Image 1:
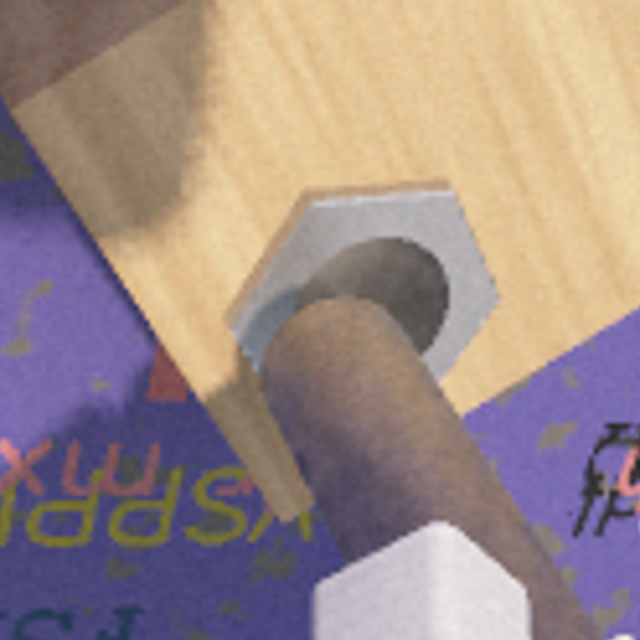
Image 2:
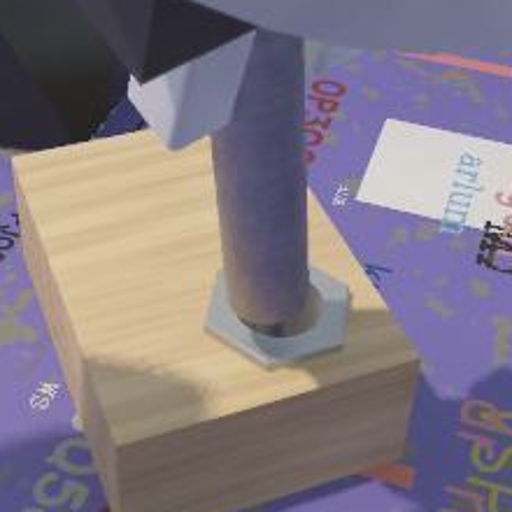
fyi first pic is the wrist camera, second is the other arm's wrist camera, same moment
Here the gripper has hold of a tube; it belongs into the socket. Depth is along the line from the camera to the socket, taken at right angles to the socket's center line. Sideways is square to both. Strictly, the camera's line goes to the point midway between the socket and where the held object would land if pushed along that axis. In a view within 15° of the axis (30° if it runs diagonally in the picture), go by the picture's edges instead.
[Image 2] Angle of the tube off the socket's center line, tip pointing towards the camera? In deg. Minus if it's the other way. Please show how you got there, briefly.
If it were straight, the tube would be seen about 45° from end-on
It's seen about 40° from end-on
Its tail end leans 45 - 40 = 5° nearer to the camera, so its tip points further from the camera
Answer: -5
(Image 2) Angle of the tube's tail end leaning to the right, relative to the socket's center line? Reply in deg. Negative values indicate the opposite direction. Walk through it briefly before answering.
Tip at (267, 291)
50 mm back along its center line: (253, 67)
If it were straight, that would be at (283, 51)
The difference has a component of 28.2 px to the left
At about 6.88 px/mm, that's 28.2 / 6.88 = 4.1 mm
Its tail end leans asin(4.1 / 50) = 5° that way, so its tip points to the right
Answer: -5
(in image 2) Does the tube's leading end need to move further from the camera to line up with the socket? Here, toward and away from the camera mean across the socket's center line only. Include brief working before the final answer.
Image 2: tip at (267, 291), socket at (278, 303)
Image 1: tip at (335, 368), socket at (371, 314)
Let g be the gap along the axis, d the offset away from image 2's camera, and s the offset to the right in image 2
s ≈ -2.1 mm
In image 2 it looks 1.9 mm out along the axis: 0.7 g + 0.72 d + 0.01 s = 1.9
In image 1 it looks -5.7 mm across the axis (right is positive): 0.85 d - 0.52 s = -5.7
Solving: g = 11.0 mm, d = -8.0 mm
Answer: yes
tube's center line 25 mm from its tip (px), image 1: (416, 511)
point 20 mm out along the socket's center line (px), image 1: (449, 425)
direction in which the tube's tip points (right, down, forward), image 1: [-0.28, -0.60, 0.75]
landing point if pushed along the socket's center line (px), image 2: (265, 333)
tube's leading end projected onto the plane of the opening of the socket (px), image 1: (297, 309)
